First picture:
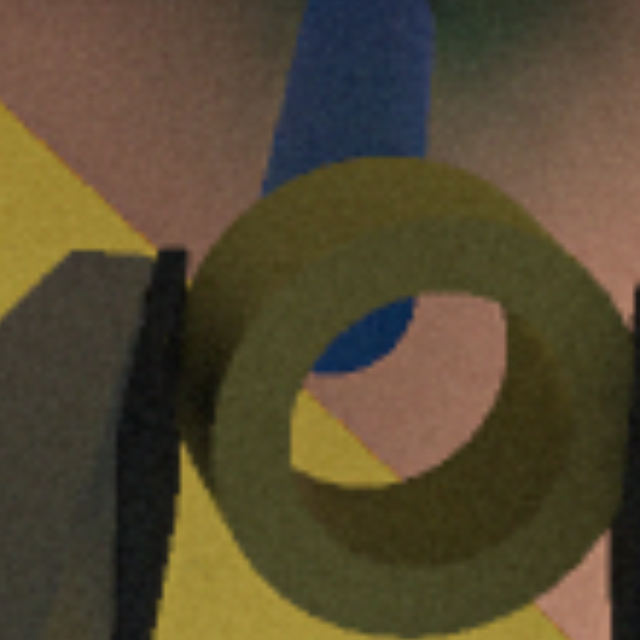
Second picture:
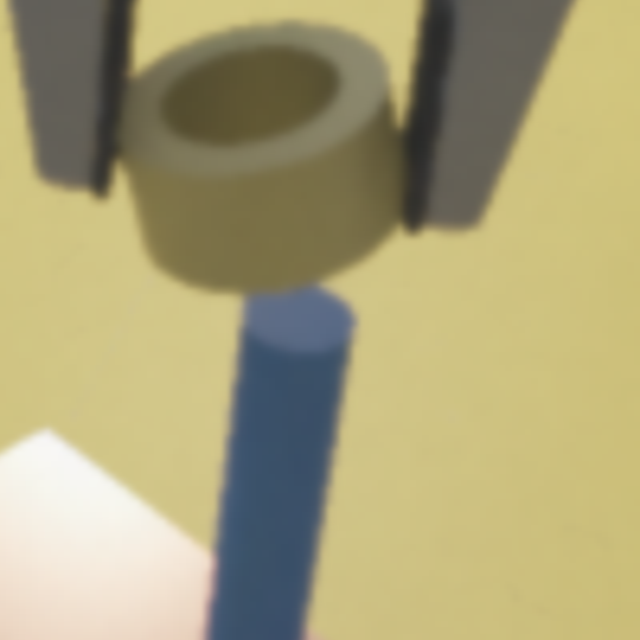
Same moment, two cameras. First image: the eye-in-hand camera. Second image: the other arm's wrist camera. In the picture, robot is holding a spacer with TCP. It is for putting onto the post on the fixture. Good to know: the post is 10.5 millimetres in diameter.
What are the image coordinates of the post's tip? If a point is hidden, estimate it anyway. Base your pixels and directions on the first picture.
[327, 292]

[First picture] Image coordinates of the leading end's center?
[375, 357]

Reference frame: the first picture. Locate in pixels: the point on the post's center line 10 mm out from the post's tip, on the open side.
[319, 348]

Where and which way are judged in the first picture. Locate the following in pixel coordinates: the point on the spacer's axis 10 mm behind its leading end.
[421, 417]

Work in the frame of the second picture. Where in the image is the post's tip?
[298, 315]

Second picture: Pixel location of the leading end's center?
[275, 214]

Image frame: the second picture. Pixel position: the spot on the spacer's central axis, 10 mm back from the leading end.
[254, 117]

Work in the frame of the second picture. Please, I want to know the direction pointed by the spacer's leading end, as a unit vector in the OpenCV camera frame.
[0.16, 0.85, 0.51]

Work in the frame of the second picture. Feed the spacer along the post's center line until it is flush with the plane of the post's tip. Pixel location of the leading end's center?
[263, 311]

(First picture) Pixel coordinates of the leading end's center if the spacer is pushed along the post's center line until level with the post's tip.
[381, 298]

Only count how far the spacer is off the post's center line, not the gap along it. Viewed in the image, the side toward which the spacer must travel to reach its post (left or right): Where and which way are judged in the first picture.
Left

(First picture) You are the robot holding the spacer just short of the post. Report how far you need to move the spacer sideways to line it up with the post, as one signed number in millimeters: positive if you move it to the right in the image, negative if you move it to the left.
-3 mm

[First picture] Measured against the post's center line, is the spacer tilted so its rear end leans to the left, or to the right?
right

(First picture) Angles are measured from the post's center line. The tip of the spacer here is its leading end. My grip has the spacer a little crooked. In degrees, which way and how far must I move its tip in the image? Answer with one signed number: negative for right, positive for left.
-16.0°
